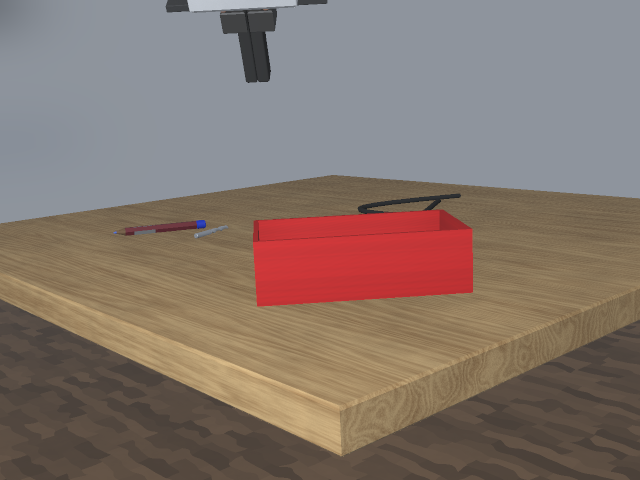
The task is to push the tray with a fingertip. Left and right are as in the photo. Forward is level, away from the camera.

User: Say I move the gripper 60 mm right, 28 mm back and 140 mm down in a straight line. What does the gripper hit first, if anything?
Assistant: Nothing
